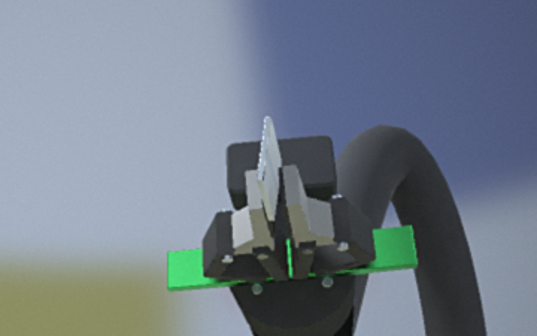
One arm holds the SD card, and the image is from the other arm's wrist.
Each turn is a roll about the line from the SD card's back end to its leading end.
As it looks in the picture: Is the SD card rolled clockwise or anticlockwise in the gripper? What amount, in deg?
clockwise, 13°
